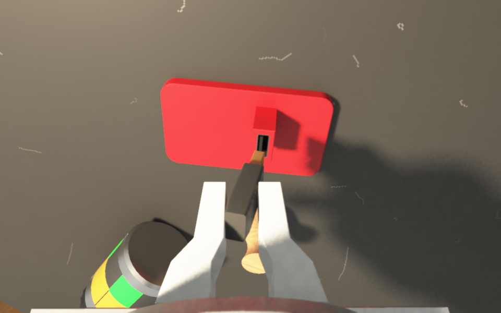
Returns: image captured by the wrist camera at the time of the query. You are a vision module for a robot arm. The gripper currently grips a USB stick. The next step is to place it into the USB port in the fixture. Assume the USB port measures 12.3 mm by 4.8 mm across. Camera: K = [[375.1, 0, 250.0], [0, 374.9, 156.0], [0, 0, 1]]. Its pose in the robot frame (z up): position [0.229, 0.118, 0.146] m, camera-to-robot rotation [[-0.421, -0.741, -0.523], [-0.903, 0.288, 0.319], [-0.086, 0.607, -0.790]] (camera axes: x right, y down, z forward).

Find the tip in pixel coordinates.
(258, 162)
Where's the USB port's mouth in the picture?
(262, 146)
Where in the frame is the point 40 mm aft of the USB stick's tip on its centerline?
(236, 222)
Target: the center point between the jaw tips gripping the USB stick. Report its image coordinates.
(242, 193)
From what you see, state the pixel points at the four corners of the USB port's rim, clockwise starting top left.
(258, 134), (268, 135), (266, 156), (256, 155)
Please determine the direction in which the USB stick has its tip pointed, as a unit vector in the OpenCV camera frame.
[0.21, -0.50, 0.84]
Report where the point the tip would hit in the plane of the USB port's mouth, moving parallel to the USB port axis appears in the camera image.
(261, 142)
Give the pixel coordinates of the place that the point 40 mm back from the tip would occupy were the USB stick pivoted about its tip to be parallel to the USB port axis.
(251, 232)
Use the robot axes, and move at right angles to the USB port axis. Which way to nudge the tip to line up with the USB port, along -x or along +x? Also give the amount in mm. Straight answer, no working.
-x, 2.3 mm
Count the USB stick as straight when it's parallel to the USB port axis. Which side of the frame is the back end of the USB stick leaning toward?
Left
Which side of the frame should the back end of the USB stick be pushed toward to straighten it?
Right
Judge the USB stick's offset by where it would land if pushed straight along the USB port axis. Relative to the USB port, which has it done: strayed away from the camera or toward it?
toward
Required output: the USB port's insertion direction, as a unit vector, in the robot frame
[0.00, 0.00, -1.00]
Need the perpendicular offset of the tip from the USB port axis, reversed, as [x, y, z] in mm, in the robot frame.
[-2.3, 0.3, 0.0]
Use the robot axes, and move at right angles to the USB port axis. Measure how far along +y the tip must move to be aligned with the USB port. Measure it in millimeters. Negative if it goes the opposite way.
0.3
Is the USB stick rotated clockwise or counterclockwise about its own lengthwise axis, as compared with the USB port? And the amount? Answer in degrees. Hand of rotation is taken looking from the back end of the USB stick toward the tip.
counterclockwise, 1.9°
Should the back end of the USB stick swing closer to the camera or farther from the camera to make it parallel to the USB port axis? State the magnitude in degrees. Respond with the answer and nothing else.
farther, 5.9°
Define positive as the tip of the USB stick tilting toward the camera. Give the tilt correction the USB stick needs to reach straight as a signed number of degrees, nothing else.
5.9
